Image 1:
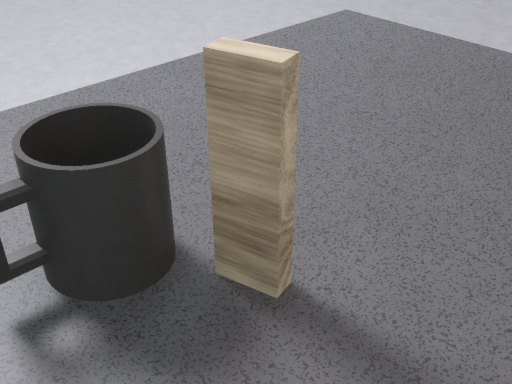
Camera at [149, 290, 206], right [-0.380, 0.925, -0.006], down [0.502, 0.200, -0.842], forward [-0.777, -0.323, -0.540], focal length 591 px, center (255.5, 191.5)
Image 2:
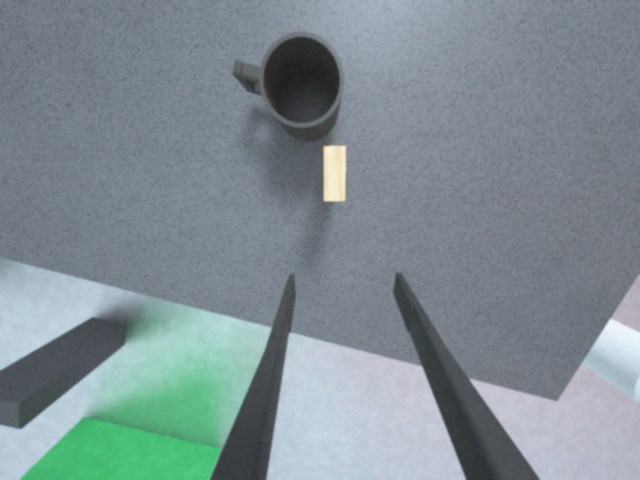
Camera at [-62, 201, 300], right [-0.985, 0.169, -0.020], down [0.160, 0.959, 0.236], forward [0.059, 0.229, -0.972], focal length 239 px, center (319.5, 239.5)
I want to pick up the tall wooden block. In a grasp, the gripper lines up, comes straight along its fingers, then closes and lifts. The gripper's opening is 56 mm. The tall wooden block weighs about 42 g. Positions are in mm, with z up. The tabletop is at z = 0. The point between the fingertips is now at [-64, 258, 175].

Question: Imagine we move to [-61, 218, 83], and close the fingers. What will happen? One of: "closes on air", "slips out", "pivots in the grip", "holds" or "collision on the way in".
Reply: holds

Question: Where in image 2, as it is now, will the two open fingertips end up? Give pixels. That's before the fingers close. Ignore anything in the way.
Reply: [295, 201] and [357, 199]

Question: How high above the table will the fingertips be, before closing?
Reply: 83 mm
